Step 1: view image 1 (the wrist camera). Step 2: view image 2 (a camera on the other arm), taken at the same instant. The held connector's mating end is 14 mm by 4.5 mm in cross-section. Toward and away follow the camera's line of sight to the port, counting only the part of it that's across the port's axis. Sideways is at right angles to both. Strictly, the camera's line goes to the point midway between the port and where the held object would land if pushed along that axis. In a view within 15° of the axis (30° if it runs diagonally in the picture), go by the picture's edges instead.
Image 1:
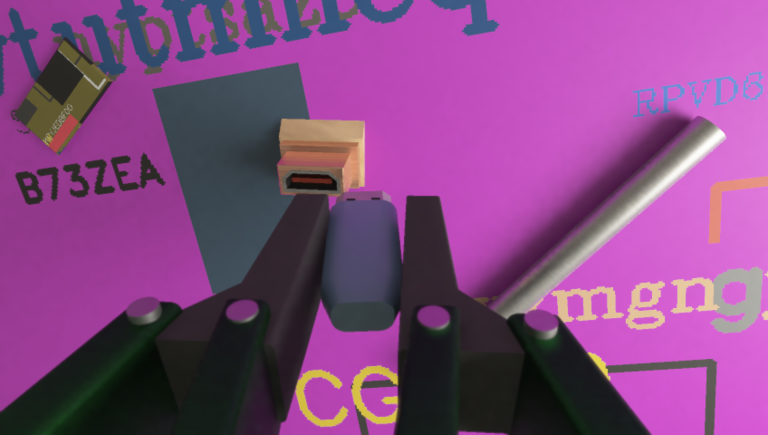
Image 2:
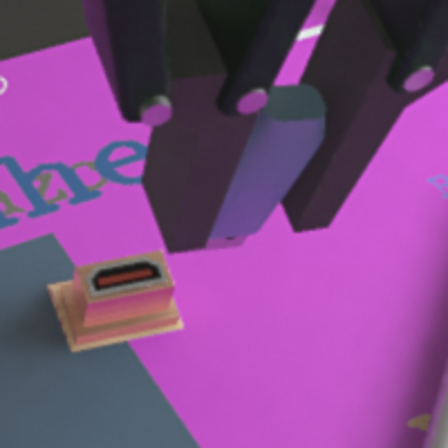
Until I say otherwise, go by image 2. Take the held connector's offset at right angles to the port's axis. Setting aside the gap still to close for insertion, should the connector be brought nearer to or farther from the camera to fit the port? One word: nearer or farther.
nearer
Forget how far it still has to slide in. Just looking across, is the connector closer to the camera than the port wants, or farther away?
farther away
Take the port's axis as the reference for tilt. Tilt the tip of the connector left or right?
Right
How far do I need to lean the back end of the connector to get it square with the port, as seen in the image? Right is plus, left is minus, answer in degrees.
-9°
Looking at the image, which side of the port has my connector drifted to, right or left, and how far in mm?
Right, 13.8 mm
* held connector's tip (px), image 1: (363, 198)
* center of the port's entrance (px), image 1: (311, 181)
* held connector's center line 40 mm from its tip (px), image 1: (362, 307)
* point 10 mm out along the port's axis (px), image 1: (301, 198)
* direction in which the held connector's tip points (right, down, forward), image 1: [-0.03, -0.55, 0.84]
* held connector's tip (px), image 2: (205, 241)
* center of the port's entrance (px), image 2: (125, 275)
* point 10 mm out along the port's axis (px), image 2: (131, 247)
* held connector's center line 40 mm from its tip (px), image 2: (286, 112)
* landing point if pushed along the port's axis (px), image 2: (199, 262)
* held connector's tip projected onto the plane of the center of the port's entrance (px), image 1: (368, 185)
